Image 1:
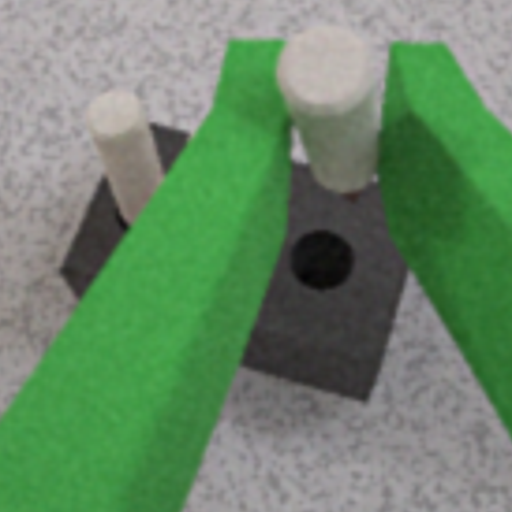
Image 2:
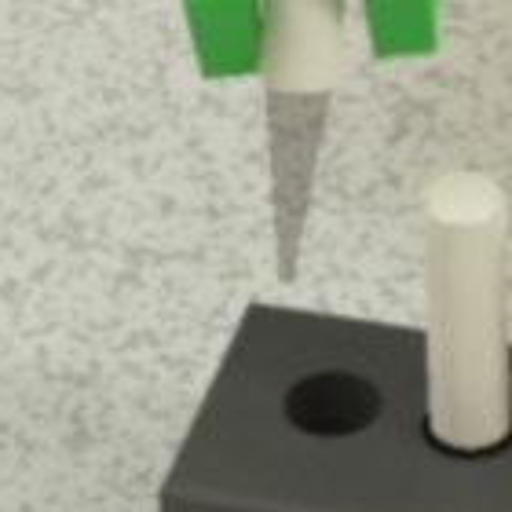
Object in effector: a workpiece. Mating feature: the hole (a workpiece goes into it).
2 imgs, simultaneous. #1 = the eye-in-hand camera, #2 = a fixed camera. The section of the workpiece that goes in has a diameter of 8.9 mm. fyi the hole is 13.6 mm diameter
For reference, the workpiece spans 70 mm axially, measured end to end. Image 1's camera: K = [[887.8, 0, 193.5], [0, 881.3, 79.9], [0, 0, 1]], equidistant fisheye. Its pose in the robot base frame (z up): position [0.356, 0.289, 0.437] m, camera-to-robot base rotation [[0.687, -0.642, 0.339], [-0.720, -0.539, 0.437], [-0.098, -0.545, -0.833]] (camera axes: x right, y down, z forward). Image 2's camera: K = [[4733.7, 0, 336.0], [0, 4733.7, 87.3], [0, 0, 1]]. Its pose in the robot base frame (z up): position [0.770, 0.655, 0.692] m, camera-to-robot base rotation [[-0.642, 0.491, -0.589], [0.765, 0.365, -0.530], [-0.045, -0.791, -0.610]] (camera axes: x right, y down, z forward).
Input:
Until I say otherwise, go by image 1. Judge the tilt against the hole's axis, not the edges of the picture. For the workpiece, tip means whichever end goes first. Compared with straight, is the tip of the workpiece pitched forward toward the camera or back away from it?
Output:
The tip is pitched back away from the camera.
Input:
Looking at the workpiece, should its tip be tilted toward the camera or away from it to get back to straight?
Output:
toward
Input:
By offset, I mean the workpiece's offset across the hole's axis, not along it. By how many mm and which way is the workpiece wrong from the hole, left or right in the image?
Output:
4.8 mm right
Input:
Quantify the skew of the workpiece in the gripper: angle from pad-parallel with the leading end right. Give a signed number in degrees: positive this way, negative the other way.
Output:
11
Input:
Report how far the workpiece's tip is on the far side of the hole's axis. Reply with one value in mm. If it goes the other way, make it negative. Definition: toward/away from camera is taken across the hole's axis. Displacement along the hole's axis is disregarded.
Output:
3.3
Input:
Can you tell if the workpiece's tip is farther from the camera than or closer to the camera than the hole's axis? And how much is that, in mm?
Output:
3.3 mm farther
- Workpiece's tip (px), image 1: [353, 198]
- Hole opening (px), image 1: [321, 260]
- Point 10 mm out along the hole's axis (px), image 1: [323, 241]
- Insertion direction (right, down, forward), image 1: [0.10, 0.54, 0.83]
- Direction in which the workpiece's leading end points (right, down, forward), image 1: [0.22, 0.34, 0.92]
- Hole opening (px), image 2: [332, 403]
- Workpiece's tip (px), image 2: [285, 281]
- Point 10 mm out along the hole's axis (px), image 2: [329, 348]
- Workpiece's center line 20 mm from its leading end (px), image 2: [294, 145]
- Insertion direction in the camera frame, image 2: [0.05, 0.79, 0.61]
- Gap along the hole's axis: 24.3 mm
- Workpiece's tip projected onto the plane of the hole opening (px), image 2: [294, 418]
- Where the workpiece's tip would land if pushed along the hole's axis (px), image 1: [346, 248]
